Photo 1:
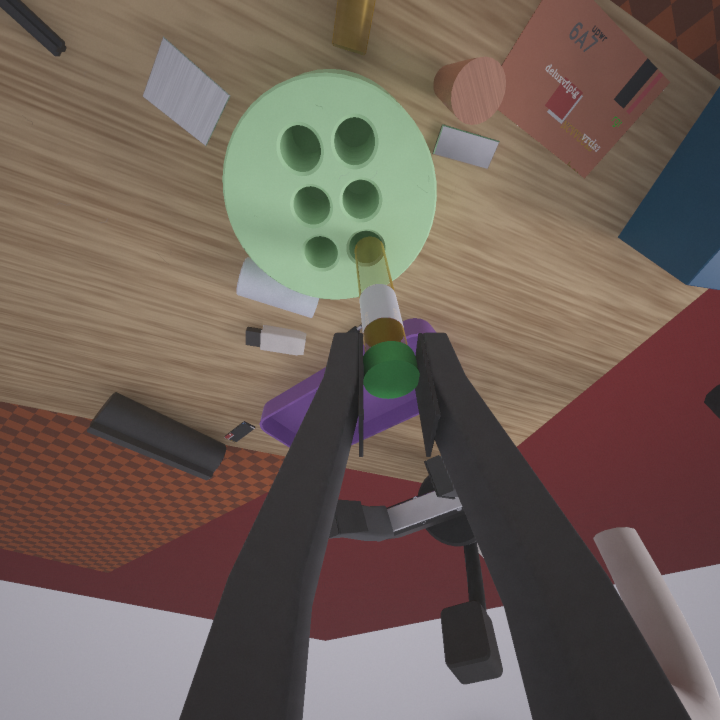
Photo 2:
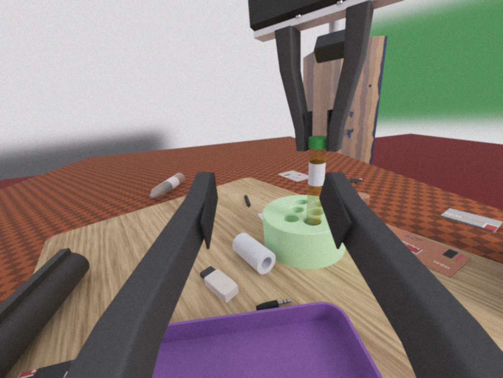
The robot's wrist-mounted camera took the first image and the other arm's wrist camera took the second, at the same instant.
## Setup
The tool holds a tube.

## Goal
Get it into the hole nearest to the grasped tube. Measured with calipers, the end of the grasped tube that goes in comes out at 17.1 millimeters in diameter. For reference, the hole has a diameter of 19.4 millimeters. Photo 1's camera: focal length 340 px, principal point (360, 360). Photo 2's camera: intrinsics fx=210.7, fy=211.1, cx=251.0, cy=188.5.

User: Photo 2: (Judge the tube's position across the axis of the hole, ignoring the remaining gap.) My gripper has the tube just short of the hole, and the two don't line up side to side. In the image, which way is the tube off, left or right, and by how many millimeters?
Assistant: Right, 1.7 mm
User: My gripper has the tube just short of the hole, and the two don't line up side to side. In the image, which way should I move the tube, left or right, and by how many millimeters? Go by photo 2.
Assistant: Left, 1.7 mm
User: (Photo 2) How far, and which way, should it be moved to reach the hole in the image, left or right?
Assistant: 1.7 mm left
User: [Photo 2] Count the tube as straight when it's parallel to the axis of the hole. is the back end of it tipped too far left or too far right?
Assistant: right
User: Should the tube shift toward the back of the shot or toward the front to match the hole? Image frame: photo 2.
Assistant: Toward the back
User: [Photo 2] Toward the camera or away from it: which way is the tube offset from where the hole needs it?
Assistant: Toward
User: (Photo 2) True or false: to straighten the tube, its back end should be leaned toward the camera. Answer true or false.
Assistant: false
